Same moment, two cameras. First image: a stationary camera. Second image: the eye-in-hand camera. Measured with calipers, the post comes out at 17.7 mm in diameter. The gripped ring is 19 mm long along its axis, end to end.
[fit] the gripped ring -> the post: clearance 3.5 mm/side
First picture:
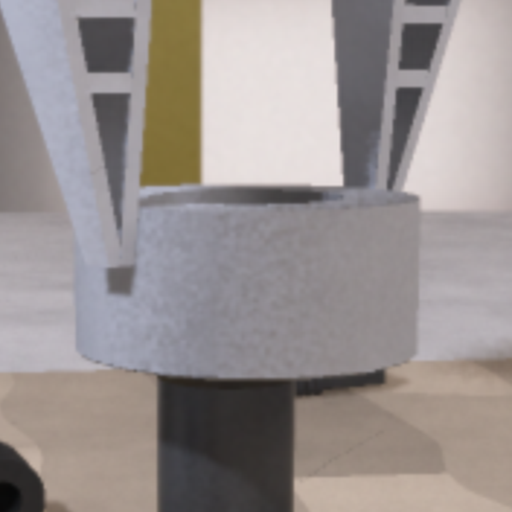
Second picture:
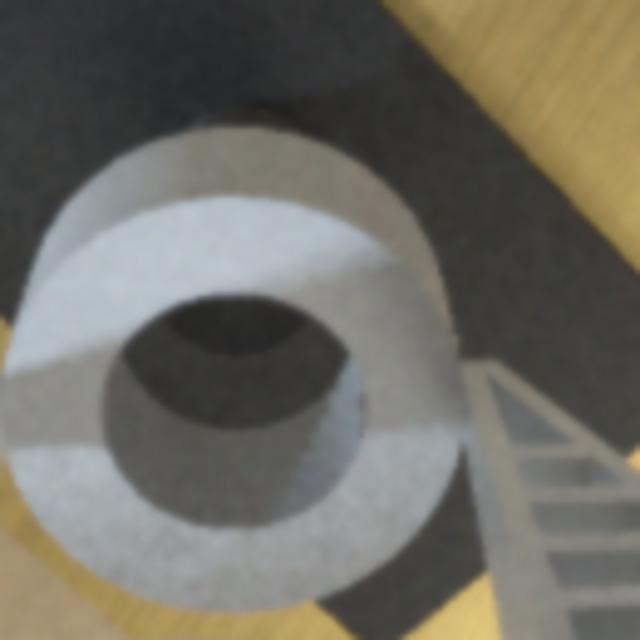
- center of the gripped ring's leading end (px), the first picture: (244, 348)
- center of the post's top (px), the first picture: (225, 376)
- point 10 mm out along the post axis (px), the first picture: (226, 299)
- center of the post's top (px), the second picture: (237, 279)
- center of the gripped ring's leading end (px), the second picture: (237, 323)
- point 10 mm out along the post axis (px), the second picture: (235, 320)
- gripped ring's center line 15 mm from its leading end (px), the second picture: (234, 391)
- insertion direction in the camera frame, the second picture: [-0.04, -0.31, 0.95]
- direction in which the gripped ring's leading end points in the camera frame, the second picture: [-0.04, -0.31, 0.95]
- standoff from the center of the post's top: 4 mm
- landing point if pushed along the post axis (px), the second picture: (237, 307)
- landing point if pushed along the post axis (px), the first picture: (243, 379)

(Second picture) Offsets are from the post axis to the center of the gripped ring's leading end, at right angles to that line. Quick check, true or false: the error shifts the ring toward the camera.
False

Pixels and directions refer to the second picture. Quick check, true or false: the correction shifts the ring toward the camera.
True

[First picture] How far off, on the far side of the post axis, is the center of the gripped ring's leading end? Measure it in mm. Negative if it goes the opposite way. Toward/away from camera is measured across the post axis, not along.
-2

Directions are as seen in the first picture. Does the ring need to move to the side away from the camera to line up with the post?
Yes
